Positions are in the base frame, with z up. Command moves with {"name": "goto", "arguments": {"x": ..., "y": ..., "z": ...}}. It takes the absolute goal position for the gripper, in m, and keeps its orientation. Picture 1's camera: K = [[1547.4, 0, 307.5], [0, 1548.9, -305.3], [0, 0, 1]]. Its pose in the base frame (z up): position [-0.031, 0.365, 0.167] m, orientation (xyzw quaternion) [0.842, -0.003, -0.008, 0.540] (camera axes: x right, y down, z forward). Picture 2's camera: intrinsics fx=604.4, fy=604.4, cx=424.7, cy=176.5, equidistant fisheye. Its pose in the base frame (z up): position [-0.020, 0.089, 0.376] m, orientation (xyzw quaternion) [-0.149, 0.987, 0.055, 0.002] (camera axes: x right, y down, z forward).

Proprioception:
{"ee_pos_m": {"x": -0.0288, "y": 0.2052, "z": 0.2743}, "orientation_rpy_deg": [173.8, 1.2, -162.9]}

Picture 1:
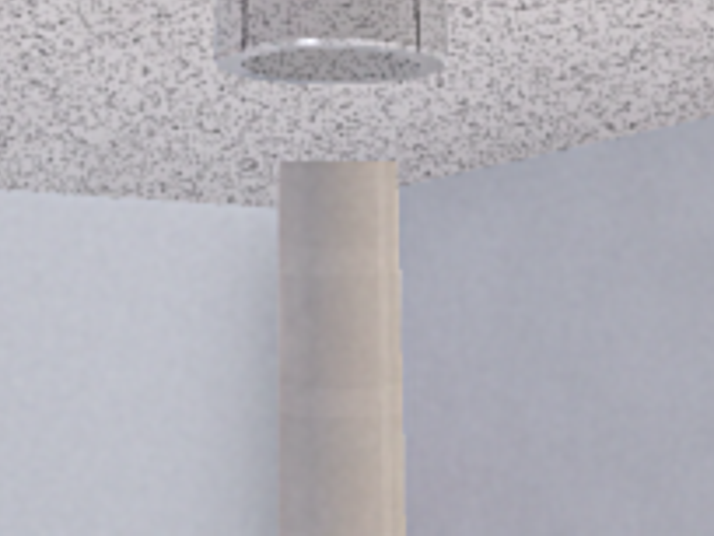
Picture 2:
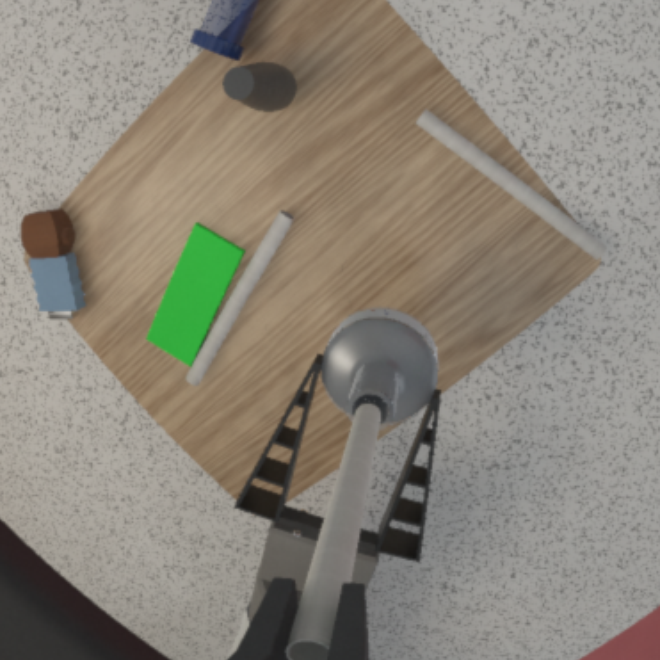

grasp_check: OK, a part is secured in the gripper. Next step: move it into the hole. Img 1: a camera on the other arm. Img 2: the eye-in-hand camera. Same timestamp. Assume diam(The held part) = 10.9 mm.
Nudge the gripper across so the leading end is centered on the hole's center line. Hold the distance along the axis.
{"name": "goto", "arguments": {"x": -0.0294, "y": 0.2072, "z": 0.2743}}
